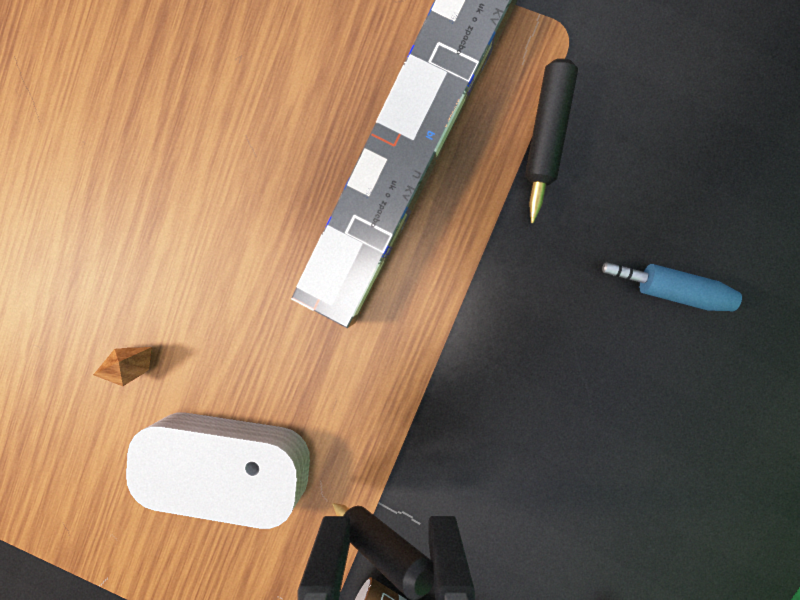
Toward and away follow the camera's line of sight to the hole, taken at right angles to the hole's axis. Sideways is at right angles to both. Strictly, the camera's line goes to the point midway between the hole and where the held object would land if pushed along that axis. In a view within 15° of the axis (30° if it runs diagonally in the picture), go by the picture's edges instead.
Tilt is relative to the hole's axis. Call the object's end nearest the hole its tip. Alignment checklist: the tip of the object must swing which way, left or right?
right
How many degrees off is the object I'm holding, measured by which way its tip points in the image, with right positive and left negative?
-30°
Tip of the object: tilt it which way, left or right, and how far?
30° to the right
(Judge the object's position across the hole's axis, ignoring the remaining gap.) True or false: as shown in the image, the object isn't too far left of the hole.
True
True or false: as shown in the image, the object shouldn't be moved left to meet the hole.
False
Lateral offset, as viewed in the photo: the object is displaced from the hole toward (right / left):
Right
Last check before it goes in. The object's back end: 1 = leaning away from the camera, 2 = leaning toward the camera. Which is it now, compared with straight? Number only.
2
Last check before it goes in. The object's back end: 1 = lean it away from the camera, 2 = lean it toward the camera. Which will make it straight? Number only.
1
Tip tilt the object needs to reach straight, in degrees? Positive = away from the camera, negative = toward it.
-26°
